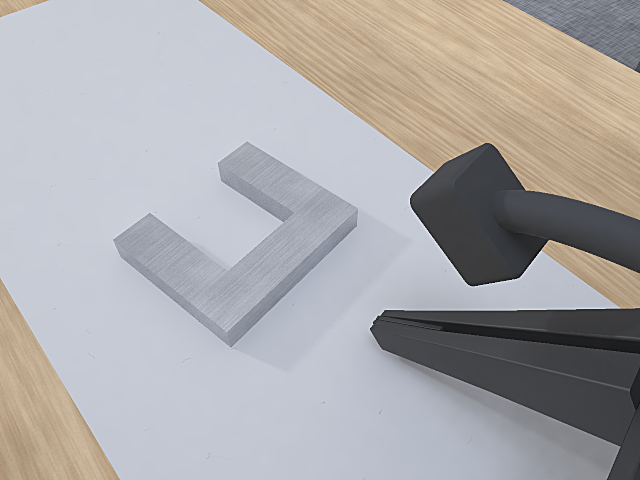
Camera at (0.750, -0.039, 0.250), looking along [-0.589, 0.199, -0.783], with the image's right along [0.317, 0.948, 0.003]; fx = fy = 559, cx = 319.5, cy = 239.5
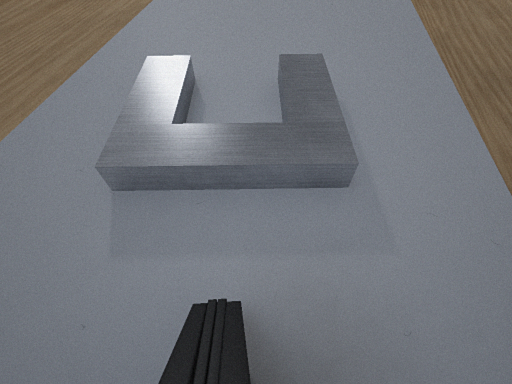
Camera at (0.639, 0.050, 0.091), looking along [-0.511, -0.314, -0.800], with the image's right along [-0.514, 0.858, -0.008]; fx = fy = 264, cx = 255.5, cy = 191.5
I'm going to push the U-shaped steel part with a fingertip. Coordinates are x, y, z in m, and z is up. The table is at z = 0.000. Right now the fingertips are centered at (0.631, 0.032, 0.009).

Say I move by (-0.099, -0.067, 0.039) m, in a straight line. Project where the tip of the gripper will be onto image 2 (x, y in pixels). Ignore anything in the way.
(216, 1)

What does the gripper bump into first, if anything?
Nothing

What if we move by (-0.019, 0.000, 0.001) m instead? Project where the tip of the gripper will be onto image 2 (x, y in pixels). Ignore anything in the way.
(254, 260)
